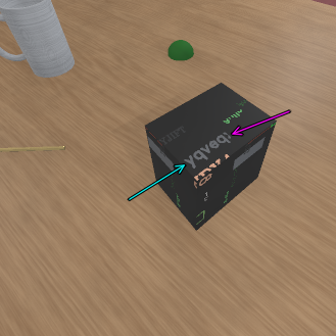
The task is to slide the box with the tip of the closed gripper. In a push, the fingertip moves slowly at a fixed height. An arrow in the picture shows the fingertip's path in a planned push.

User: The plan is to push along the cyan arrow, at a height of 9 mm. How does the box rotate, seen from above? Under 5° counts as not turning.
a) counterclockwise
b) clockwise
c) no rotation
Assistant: b
